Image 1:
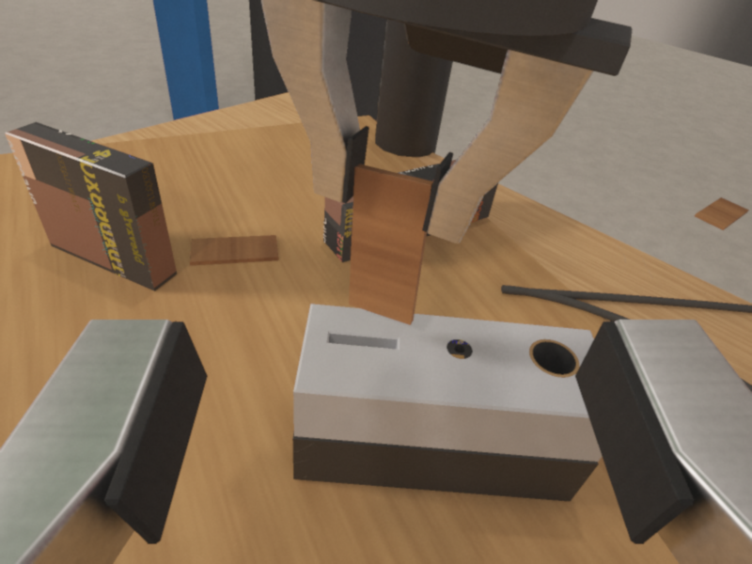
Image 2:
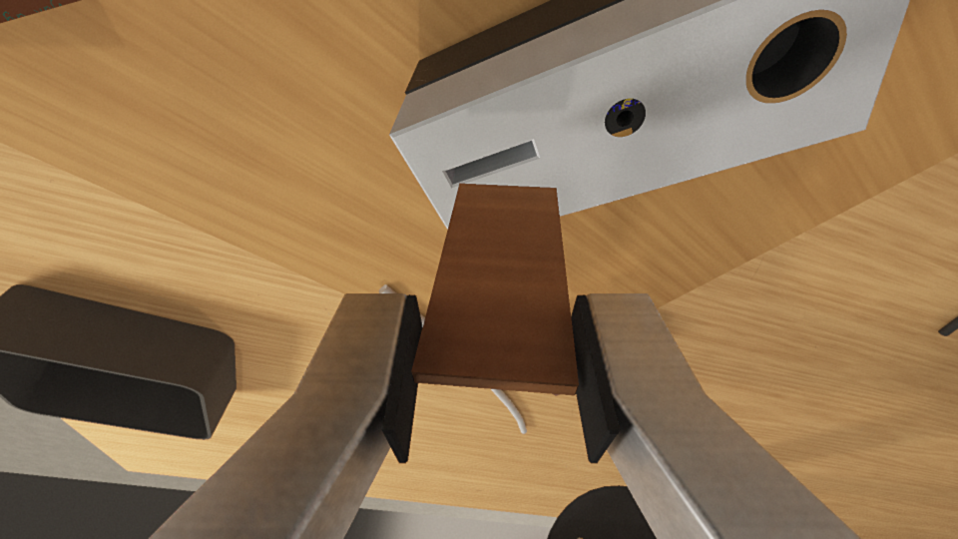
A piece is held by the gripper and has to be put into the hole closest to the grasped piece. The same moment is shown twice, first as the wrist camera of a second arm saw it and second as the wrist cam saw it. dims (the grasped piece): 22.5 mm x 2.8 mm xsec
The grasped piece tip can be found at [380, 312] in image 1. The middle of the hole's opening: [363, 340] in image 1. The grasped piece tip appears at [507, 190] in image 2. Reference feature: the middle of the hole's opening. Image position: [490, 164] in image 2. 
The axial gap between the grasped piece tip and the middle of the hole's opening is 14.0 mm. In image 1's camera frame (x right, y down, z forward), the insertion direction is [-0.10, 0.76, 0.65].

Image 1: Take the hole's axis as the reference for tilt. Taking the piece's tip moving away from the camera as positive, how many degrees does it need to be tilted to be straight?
4°
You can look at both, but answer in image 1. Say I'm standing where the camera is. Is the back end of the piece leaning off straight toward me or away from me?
Away
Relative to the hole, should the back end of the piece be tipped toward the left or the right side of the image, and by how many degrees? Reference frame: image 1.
Toward the right side, 2 degrees
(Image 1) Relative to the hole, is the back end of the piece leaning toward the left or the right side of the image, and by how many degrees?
Toward the left side, 2 degrees
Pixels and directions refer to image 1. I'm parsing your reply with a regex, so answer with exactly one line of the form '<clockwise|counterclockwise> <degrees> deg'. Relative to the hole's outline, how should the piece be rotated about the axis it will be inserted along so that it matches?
counterclockwise 22 deg
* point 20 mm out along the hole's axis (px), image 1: [368, 298]
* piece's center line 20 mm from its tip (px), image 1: [385, 263]
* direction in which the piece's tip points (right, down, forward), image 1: [-0.07, 0.80, 0.59]
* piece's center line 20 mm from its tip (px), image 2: [503, 244]
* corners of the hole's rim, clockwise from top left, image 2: [444, 172], [532, 141], [537, 157], [452, 185]
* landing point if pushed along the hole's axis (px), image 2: [506, 159]
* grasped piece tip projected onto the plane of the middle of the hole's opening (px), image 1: [376, 341]
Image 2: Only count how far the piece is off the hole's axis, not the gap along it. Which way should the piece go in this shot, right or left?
It should go left.
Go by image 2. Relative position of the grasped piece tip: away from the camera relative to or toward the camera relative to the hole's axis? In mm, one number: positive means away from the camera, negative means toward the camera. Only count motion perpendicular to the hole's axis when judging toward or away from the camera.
-1.6
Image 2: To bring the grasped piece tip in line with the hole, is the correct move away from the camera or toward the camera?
away
